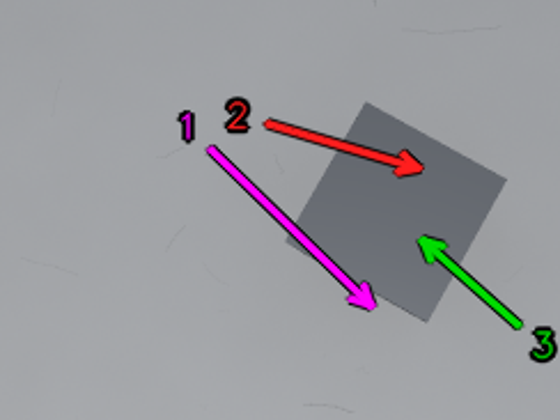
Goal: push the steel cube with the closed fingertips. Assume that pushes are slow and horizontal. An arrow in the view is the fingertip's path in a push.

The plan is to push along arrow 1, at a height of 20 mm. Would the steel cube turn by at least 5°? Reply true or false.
true
